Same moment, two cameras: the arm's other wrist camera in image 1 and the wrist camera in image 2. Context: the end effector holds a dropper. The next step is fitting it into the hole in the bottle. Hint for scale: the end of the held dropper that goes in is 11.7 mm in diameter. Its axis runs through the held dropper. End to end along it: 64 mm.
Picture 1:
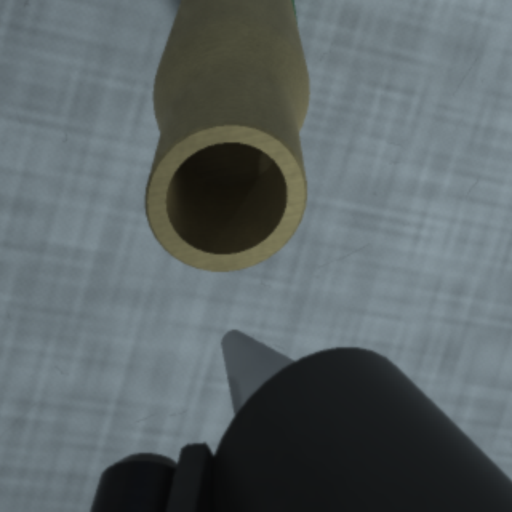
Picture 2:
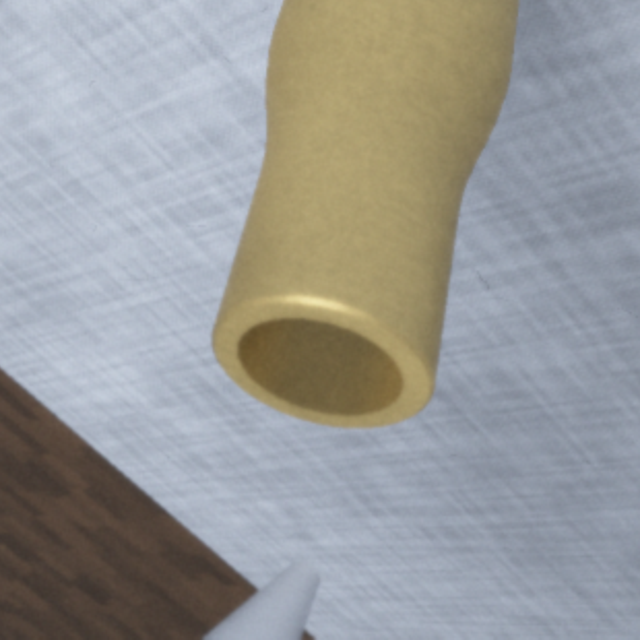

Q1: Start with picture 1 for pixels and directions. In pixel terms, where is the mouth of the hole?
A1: x=227, y=198

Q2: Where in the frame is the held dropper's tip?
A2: x=231, y=340

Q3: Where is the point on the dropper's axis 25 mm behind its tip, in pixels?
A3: x=330, y=480

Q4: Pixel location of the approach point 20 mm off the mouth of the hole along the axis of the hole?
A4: x=223, y=279

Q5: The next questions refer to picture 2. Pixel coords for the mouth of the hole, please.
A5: x=317, y=368

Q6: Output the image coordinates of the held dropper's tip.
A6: x=305, y=572

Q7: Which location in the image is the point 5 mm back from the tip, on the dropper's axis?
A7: x=273, y=620

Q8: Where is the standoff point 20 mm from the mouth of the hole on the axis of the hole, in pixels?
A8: x=274, y=564

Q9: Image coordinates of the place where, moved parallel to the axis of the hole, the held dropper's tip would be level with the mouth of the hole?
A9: x=352, y=344

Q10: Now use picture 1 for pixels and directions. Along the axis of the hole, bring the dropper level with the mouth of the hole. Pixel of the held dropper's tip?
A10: x=234, y=240

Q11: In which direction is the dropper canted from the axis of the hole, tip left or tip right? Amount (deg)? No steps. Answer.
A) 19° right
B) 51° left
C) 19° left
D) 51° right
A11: C

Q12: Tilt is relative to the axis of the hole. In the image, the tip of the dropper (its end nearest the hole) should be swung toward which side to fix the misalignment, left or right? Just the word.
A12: right

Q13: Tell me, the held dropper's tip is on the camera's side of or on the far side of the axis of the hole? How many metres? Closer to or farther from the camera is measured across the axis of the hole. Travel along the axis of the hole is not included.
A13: far side, 0.006 m

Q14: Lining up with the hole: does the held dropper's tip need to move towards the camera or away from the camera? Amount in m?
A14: towards, 0.006 m

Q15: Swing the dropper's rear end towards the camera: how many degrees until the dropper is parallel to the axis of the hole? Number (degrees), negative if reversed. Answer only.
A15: -5

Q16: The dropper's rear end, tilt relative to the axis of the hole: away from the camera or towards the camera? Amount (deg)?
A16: towards, 5°
